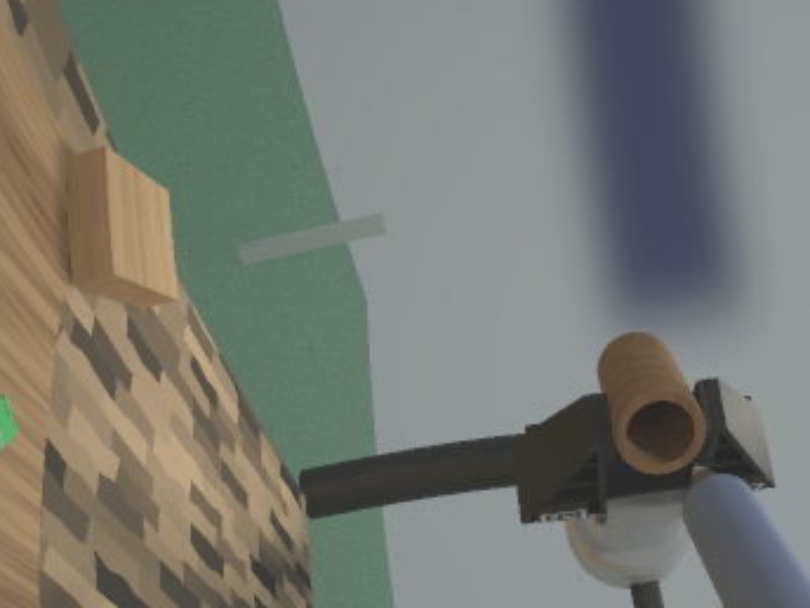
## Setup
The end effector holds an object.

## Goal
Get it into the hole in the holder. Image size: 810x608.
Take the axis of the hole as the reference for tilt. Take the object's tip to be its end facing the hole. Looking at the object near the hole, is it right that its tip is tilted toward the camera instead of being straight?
No

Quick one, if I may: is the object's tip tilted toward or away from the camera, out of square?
Away

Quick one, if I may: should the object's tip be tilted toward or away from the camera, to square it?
Toward

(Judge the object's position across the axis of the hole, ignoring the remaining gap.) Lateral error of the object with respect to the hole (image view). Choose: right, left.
Right

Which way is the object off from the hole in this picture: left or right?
right

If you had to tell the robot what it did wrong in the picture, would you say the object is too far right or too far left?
I'd say it's too far right.

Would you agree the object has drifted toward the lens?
No

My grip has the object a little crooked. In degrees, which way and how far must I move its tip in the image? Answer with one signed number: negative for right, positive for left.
-2.2°

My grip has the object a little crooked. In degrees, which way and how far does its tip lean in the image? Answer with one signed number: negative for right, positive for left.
2.2°

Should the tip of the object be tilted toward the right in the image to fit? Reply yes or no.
yes
